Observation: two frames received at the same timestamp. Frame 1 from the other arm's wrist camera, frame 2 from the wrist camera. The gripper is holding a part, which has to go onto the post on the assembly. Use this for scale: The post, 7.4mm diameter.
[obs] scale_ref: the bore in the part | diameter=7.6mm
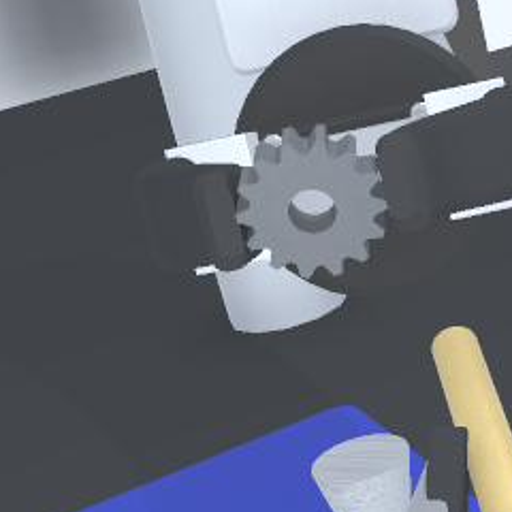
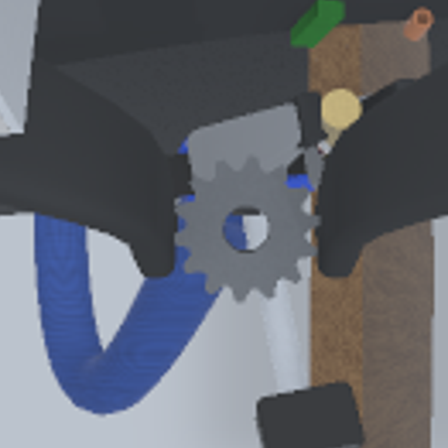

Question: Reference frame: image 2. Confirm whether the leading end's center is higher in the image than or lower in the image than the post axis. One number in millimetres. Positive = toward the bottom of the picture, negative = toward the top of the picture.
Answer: 22.1
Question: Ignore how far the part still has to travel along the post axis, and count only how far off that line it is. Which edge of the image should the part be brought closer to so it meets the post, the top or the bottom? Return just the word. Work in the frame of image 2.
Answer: top
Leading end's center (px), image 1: (312, 211)
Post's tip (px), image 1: (454, 346)
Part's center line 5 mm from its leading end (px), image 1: (313, 198)
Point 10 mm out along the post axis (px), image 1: (444, 316)
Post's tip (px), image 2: (340, 108)
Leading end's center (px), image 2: (246, 228)
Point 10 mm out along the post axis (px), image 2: (341, 102)
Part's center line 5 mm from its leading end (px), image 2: (246, 229)
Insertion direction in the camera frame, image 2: [0.10, -0.24, 0.96]
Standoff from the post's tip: 14.7 mm
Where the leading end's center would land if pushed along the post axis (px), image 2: (254, 225)
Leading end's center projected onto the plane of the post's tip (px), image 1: (320, 252)
